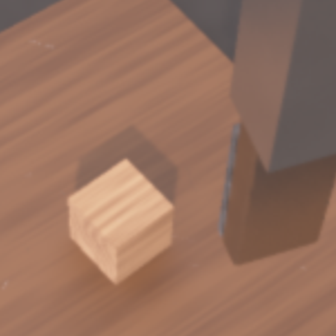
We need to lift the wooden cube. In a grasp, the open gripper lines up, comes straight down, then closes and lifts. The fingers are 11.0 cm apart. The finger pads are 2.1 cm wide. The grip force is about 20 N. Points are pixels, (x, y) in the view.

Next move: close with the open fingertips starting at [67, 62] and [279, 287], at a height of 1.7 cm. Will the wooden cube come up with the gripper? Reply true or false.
false
